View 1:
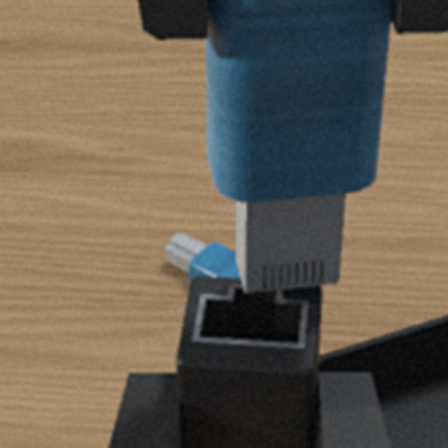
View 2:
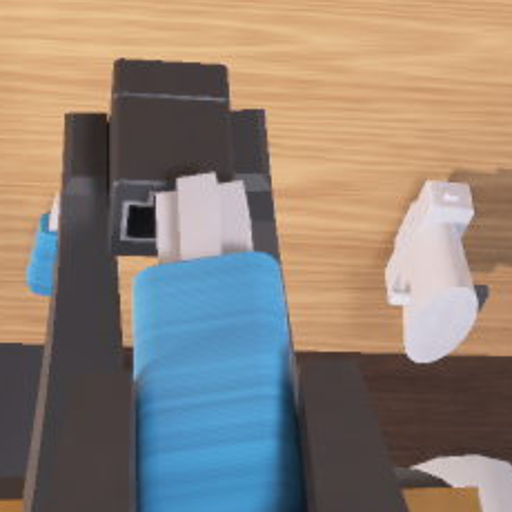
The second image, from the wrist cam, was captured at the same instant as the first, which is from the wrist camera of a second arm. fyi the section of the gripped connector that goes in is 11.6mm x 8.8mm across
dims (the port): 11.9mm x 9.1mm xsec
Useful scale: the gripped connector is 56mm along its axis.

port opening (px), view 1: (251, 320)
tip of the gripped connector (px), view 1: (286, 272)
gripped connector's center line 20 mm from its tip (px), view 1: (292, 131)
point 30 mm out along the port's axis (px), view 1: (250, 110)
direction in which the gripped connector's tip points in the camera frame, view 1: [-0.01, 0.75, 0.67]
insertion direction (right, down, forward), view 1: [0.00, 0.71, 0.71]
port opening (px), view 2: (170, 223)
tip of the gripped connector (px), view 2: (202, 203)
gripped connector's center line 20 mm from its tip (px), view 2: (210, 318)
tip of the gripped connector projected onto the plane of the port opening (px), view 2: (202, 191)
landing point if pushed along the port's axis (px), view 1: (286, 285)
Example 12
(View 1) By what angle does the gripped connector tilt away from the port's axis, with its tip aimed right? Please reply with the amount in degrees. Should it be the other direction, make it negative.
-1
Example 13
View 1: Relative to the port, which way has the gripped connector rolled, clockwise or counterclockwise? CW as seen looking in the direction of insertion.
counterclockwise
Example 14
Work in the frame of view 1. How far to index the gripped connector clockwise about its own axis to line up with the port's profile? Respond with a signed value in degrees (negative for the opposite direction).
+16
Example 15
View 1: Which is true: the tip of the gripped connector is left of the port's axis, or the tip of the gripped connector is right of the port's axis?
right
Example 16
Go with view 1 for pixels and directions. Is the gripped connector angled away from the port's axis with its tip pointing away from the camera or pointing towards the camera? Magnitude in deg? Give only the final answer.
3° towards
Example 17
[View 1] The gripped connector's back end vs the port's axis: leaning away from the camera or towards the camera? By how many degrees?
3° away
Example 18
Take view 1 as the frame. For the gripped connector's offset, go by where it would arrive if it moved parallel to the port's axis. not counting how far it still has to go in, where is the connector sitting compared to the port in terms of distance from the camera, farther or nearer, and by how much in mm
farther, 6.5 mm
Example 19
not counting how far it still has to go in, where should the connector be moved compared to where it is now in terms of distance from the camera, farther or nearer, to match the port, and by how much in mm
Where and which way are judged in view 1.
nearer, 6.5 mm
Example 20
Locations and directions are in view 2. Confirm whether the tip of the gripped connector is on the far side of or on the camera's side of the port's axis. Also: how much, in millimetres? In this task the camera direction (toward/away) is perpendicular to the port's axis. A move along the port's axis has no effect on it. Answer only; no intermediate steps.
6.3 mm to the camera's side
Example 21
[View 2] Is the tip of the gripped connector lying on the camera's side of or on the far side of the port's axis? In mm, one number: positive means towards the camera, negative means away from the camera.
+6.3
